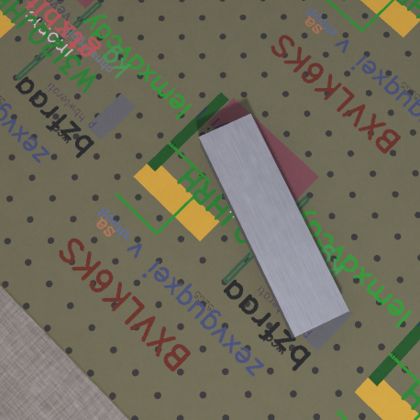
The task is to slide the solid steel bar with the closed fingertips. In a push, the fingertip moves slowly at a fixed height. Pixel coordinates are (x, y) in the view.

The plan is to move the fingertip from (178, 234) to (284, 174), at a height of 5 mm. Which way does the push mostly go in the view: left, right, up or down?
right

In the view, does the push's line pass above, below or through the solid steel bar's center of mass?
Above it

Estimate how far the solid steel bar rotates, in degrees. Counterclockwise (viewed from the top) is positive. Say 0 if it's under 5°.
-40
